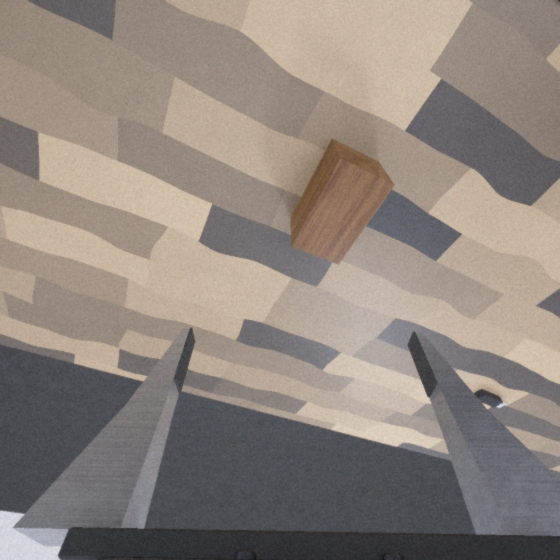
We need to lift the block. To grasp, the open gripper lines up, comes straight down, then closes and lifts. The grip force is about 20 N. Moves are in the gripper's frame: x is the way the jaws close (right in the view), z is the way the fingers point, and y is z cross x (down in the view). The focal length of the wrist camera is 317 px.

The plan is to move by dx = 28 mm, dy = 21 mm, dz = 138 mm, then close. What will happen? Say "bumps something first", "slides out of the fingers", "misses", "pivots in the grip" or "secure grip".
secure grip

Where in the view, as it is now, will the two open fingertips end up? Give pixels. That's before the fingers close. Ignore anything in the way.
(269, 225) and (385, 227)
